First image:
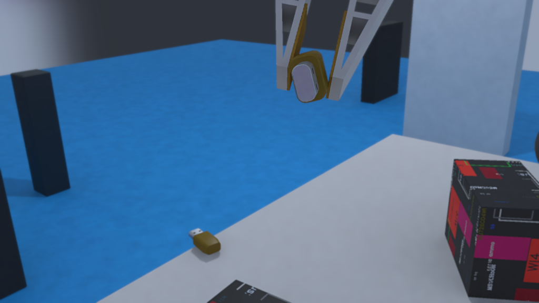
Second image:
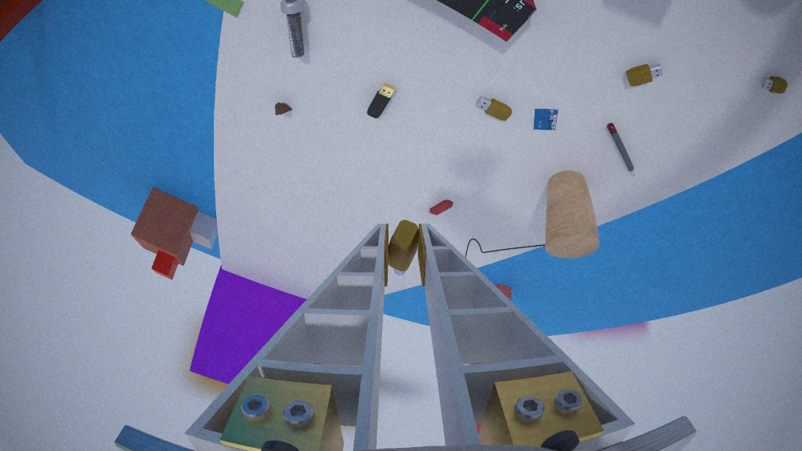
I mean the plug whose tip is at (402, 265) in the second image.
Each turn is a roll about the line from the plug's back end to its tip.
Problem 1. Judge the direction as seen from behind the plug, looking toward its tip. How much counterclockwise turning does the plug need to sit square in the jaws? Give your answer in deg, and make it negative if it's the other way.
25.1
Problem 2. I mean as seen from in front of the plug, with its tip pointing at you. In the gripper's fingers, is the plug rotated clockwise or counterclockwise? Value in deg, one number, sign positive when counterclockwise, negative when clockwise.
25.1
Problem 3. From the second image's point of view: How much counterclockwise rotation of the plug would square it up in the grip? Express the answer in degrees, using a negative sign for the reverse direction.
25.1
